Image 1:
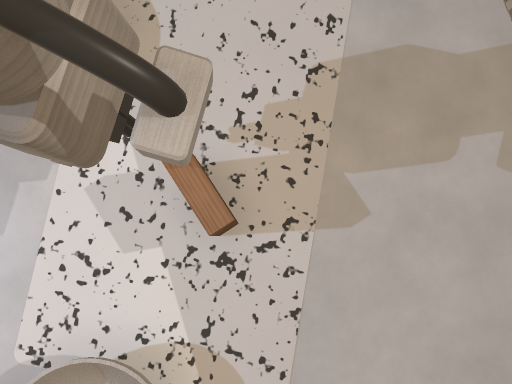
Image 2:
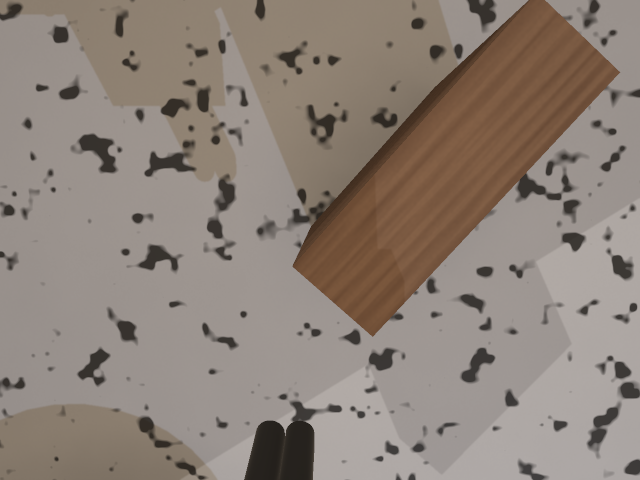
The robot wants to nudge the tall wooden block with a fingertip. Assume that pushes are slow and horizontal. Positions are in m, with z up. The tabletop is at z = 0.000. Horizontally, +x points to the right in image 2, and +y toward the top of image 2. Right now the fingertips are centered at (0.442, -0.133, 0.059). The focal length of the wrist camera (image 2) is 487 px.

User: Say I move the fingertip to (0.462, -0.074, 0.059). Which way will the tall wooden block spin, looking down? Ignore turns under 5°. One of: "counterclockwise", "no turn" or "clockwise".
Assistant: clockwise

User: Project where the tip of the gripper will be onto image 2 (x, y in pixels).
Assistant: (365, 206)

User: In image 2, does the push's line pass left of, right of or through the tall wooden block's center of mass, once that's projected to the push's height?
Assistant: Left of it

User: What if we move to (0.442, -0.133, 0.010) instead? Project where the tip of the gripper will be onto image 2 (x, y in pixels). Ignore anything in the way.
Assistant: (298, 364)

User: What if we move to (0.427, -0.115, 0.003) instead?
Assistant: (260, 308)
